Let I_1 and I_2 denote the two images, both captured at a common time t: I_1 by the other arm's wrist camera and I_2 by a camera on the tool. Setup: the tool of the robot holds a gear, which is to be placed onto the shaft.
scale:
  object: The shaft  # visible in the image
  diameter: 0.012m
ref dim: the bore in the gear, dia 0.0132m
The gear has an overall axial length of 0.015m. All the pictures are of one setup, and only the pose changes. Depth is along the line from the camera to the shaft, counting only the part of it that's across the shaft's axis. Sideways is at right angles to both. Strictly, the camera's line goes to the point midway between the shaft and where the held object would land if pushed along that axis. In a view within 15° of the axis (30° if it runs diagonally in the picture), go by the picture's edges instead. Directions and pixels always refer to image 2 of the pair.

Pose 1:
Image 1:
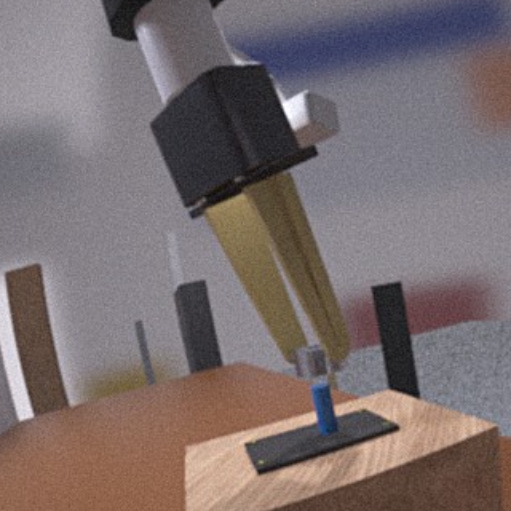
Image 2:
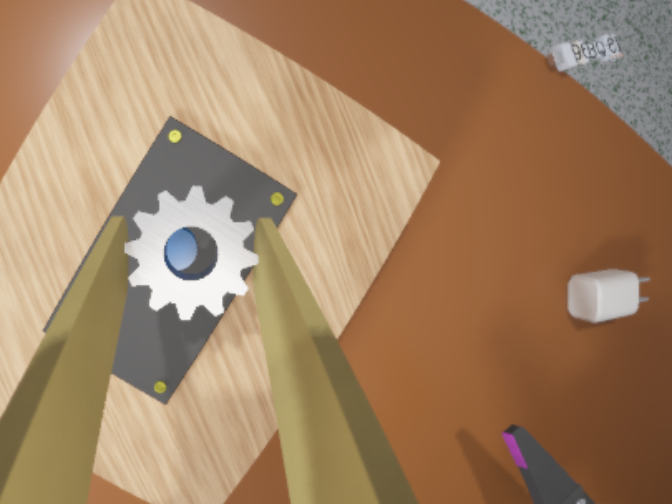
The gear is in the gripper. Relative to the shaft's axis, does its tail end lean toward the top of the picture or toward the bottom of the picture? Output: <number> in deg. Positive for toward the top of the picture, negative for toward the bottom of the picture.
0

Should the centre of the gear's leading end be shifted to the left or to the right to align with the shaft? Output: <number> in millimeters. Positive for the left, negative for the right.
+4.3
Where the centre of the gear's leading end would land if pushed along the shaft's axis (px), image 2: [191, 247]

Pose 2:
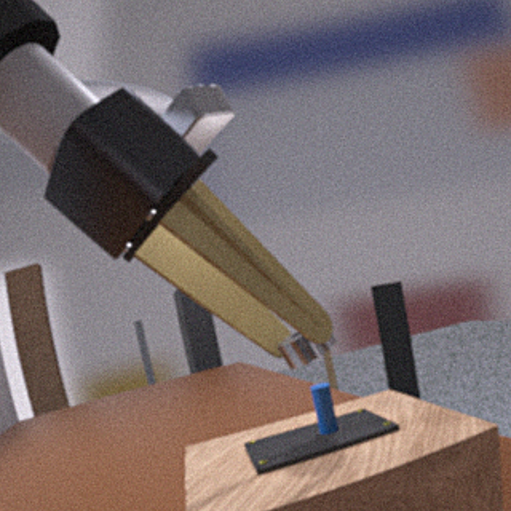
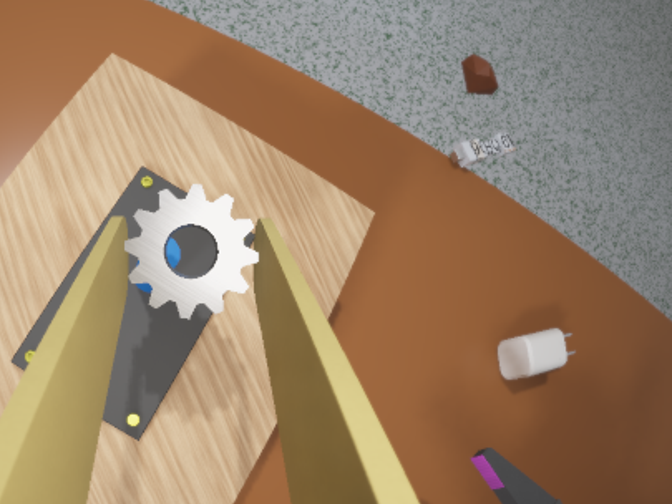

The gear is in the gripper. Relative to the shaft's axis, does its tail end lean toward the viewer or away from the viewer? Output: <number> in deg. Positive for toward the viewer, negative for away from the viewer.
+20

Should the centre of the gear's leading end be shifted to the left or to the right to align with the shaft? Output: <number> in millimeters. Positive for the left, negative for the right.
+7.3
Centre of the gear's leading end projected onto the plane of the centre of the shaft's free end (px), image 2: [178, 270]
